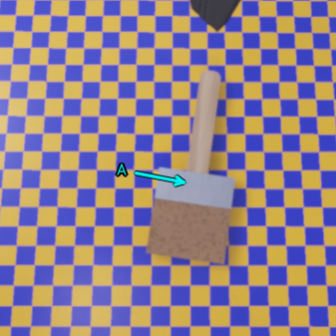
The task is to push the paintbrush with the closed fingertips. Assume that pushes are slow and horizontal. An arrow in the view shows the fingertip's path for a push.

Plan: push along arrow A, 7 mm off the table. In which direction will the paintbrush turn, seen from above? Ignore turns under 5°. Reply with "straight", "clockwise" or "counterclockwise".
straight
